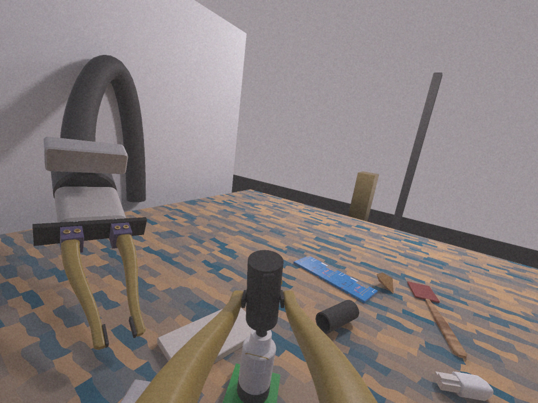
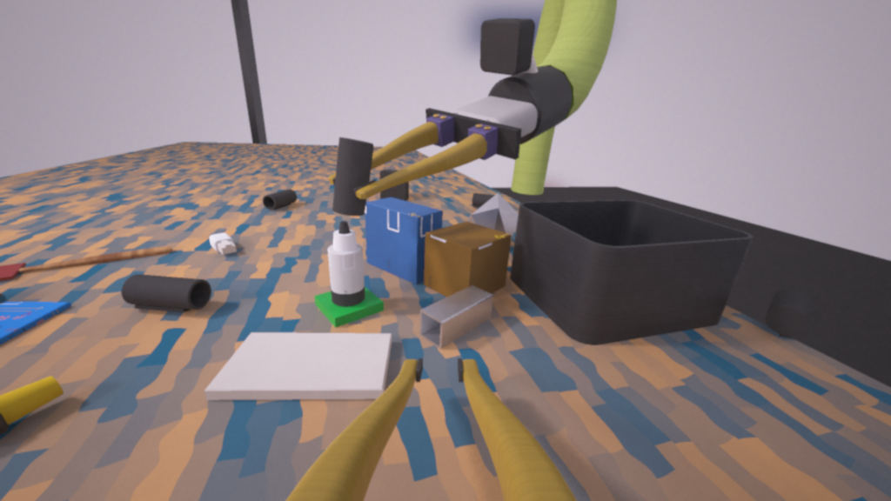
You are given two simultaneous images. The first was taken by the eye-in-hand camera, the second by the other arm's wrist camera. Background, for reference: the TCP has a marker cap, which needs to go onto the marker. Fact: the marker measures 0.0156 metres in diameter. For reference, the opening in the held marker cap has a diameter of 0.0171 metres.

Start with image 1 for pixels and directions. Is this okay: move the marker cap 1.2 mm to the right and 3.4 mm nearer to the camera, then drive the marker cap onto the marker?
No. That move goes the wrong way. Tilt the marker cap's top 3 deg to the right and 8 deg further from the camera, pivoting on its bottom. Move the marker cap 1.2 mm to the right and 3.4 mm further from the camera. Then slide it straight on.
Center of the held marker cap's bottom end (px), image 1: (261, 318)
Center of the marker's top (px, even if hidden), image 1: (262, 323)
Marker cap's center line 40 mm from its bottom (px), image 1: (265, 268)
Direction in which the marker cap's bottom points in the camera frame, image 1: [-0.06, 0.91, 0.41]
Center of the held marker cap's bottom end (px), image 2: (348, 211)
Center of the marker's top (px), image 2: (343, 222)
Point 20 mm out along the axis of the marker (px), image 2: (341, 192)
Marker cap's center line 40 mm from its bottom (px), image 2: (355, 150)
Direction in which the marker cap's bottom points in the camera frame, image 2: [-0.19, 0.94, 0.30]
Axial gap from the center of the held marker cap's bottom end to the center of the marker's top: 6.8 mm
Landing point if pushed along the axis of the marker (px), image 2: (349, 221)
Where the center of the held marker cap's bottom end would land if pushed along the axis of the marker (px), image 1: (260, 327)
